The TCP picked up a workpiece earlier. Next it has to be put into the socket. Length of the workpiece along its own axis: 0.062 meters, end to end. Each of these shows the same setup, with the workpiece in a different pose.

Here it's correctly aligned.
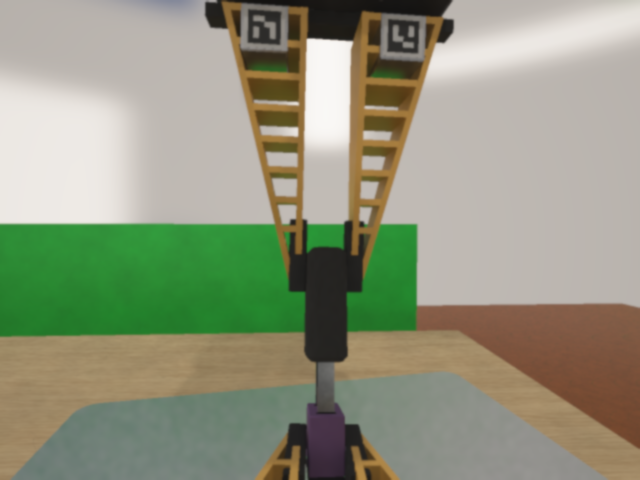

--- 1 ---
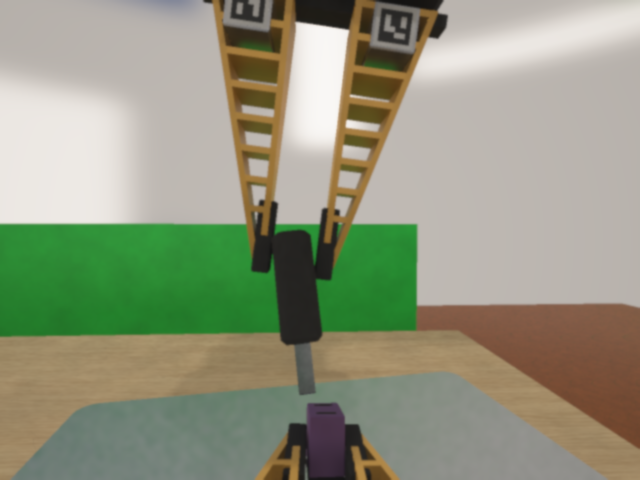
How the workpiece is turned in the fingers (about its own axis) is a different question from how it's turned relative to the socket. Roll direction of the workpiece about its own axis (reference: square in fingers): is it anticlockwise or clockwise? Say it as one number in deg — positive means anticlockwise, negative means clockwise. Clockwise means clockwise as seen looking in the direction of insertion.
0
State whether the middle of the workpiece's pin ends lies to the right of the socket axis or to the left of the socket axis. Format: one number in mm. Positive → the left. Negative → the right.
7
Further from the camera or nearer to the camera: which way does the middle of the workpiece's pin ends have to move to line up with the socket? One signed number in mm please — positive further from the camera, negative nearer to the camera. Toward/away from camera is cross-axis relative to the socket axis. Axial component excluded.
2
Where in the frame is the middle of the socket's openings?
(324, 408)
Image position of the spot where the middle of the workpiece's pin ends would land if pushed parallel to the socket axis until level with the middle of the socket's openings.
(306, 409)

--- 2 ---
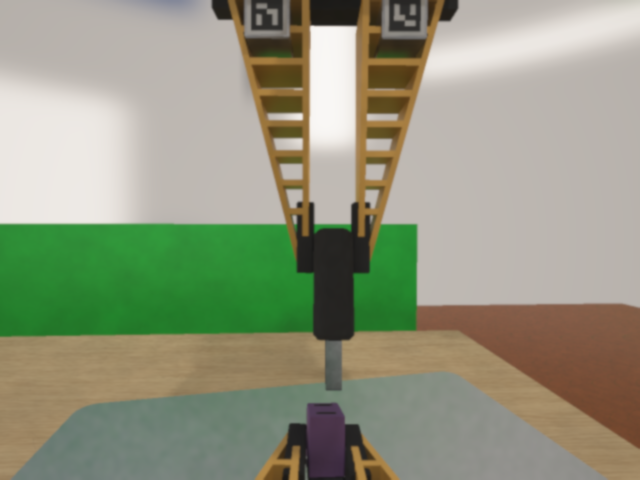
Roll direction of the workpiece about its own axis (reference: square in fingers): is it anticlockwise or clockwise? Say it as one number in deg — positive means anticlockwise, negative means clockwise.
0
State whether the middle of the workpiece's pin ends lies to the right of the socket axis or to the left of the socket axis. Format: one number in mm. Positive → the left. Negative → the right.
-3
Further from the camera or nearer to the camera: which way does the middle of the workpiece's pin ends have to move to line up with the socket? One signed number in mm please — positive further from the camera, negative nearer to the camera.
0
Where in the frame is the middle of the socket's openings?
(324, 408)
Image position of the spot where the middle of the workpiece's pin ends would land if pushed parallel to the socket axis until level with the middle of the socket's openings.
(333, 408)
